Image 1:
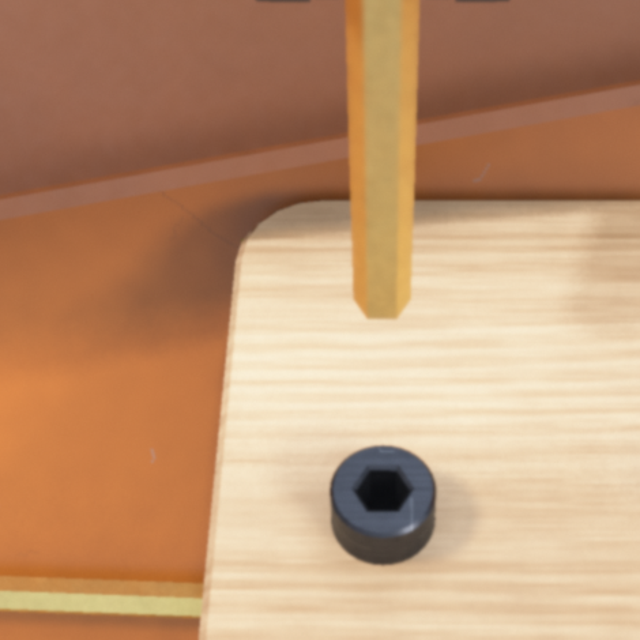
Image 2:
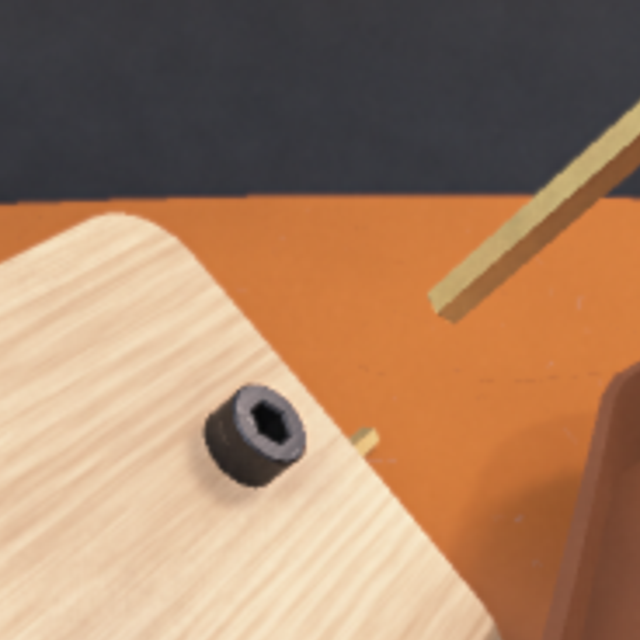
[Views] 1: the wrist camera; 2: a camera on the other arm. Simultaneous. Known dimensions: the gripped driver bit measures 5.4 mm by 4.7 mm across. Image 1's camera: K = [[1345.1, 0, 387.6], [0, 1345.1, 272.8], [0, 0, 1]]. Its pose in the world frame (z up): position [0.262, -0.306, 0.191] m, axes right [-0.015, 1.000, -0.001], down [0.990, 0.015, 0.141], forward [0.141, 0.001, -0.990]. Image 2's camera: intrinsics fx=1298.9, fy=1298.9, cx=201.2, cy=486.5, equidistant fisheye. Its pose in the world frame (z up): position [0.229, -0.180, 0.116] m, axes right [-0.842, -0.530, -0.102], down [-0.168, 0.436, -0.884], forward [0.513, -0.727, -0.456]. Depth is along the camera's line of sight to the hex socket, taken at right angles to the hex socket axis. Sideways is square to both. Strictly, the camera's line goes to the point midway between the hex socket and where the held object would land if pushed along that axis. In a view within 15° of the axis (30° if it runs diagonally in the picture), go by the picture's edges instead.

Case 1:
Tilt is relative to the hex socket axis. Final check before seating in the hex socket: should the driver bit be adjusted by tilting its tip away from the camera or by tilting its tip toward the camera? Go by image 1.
It should be adjusted by tilting its tip 2° toward the camera.
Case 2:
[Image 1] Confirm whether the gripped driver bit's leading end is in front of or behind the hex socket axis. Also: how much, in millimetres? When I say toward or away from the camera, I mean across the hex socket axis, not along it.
2.4 mm behind
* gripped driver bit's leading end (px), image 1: (382, 301)
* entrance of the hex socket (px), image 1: (383, 488)
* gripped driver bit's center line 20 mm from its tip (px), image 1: (382, 153)
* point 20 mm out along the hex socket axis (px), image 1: (382, 381)
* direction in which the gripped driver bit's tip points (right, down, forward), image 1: [0.00, 0.62, 0.79]
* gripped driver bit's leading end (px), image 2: (443, 306)
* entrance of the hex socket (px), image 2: (271, 422)
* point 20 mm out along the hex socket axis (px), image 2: (375, 335)
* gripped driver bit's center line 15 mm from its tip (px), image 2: (535, 226)
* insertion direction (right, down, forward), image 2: [-0.57, 0.47, 0.68]
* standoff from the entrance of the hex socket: 29.4 mm
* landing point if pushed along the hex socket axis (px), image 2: (283, 436)
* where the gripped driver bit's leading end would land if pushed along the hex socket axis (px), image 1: (382, 469)
